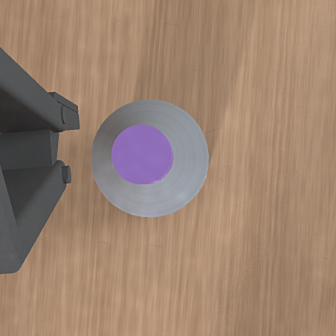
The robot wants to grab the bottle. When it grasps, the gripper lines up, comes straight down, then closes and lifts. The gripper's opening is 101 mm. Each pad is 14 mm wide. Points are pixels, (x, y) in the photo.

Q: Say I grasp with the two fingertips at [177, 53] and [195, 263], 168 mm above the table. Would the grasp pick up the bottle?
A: No
